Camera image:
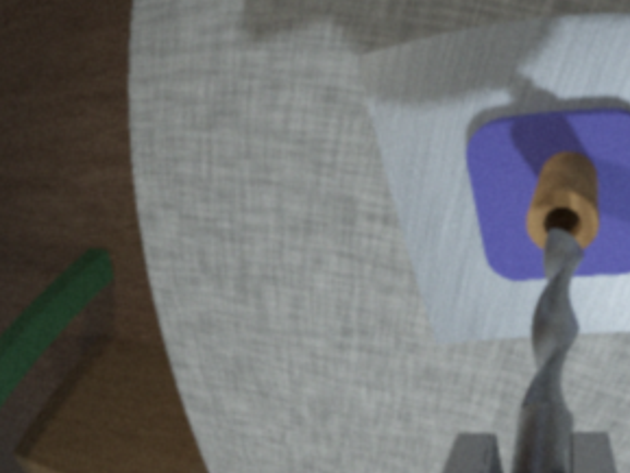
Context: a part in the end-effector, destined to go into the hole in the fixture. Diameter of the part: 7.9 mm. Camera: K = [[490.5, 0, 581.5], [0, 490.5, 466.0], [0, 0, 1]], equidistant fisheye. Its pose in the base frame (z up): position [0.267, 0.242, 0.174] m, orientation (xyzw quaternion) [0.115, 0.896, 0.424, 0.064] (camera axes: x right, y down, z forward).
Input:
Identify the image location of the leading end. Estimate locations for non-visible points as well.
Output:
[565, 240]
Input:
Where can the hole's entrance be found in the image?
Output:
[562, 224]
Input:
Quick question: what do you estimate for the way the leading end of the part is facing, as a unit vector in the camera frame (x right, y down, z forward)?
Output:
[0.04, -0.88, 0.47]
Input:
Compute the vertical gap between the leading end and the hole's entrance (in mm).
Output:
11 mm
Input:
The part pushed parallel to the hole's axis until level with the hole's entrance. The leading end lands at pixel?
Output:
[567, 220]
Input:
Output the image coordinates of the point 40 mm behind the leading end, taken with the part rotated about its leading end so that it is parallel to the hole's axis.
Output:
[552, 370]
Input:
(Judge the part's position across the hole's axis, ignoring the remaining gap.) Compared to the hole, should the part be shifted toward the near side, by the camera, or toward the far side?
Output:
Toward the far side, 1 mm.
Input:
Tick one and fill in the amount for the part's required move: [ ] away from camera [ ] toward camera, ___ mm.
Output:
Away from camera, 1 mm
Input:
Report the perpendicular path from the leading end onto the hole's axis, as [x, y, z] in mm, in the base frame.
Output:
[1.4, 0.7, 0.0]
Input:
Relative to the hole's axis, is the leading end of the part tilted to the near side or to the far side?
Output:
near side
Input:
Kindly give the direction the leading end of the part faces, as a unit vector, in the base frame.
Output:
[-0.08, -0.18, -0.98]
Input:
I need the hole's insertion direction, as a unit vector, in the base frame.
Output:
[0.00, 0.00, -1.00]
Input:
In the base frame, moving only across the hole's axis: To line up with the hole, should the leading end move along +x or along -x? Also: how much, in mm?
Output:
+x, 1 mm
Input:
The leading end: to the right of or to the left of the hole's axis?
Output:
right
